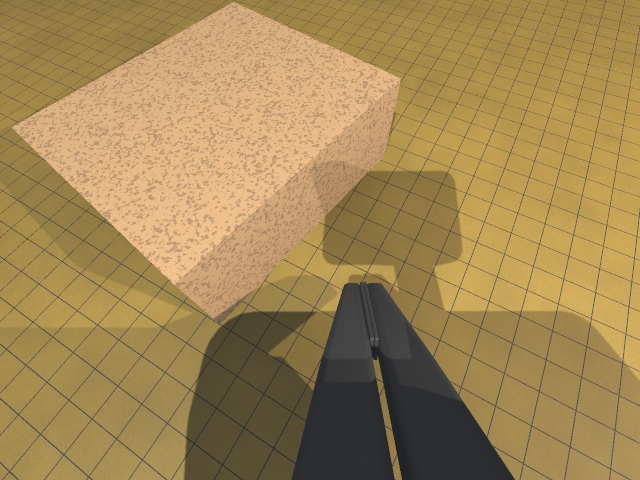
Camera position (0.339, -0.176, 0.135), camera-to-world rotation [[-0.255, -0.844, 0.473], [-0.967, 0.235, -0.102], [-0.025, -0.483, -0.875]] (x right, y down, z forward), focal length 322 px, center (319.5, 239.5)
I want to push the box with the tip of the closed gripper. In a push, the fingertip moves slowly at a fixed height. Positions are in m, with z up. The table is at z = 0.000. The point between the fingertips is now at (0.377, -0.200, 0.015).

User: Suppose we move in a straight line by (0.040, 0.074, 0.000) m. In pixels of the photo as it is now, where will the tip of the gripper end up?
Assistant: (165, 247)

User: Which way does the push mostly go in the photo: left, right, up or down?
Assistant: left

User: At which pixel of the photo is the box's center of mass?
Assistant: (227, 143)

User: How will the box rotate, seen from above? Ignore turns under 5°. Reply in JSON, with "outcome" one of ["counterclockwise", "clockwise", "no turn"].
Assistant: {"outcome": "clockwise"}
